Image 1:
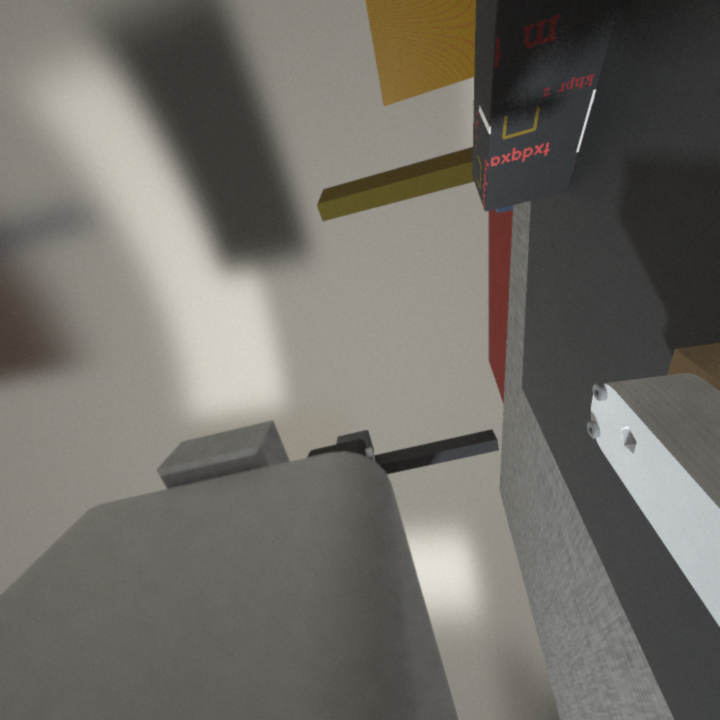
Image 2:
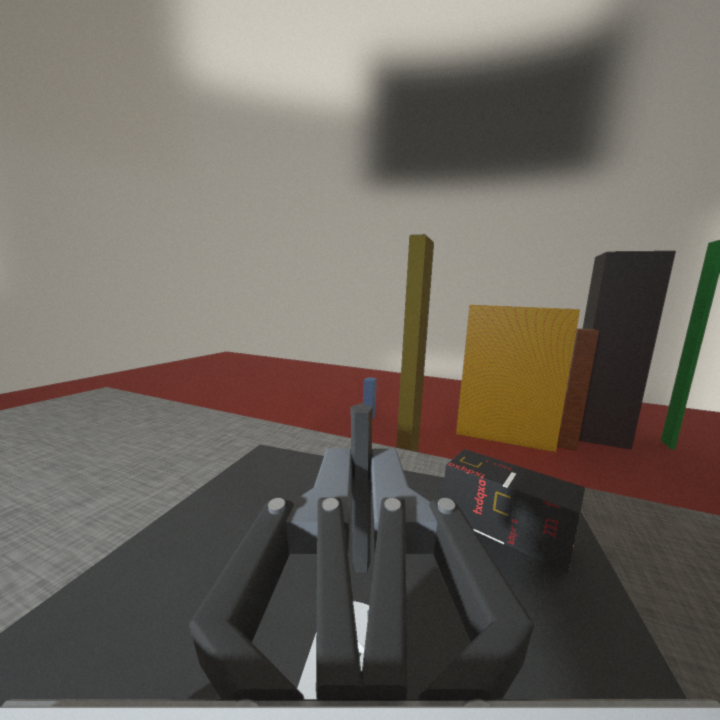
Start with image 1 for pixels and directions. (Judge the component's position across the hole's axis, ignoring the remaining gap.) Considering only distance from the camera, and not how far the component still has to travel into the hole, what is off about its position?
It is too far from the camera
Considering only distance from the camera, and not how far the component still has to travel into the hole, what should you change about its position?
Move it closer to the camera
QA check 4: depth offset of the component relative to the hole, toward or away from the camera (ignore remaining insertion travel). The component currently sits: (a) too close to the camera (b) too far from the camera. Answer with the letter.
b
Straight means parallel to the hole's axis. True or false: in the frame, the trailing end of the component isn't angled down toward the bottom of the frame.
False
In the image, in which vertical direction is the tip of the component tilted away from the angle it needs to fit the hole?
Up
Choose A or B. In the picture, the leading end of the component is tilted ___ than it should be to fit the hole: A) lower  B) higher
B
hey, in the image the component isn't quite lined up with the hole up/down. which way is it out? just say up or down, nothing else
up
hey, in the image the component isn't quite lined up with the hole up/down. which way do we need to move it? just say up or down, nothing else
down
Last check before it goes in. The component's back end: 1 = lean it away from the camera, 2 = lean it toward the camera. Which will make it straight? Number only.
1
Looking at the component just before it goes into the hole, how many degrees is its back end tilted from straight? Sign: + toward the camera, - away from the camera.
+5°
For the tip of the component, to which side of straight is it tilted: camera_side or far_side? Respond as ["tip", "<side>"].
["tip", "far_side"]
